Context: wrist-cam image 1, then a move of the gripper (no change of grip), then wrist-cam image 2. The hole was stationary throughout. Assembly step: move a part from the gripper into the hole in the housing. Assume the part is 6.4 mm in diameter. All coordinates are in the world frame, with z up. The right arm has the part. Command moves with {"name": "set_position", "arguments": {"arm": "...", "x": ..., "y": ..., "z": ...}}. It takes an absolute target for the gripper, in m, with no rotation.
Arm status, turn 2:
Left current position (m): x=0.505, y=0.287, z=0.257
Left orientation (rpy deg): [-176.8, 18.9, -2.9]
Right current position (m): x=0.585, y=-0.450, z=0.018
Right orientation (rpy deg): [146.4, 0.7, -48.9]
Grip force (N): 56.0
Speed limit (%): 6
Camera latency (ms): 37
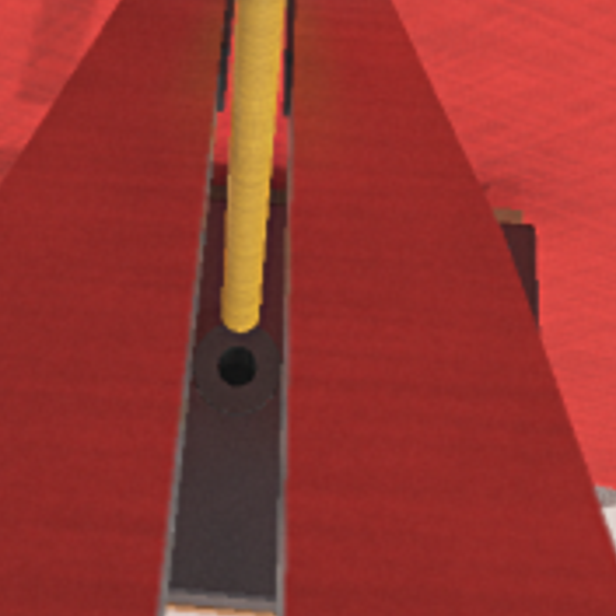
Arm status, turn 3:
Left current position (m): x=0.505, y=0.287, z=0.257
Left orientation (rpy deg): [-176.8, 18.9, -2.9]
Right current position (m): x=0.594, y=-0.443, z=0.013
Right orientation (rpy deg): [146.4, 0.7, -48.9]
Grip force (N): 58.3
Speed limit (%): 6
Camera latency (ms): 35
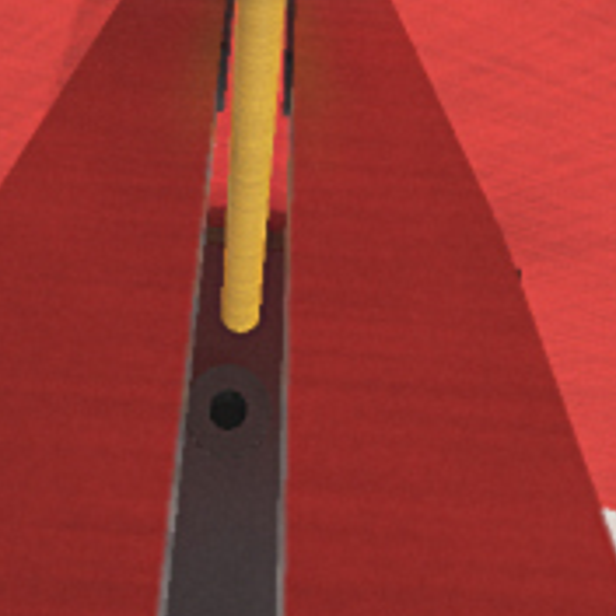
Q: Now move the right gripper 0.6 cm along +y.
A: {"name": "set_position", "arguments": {"arm": "right", "x": 0.594, "y": -0.437, "z": 0.013}}
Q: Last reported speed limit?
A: 6%
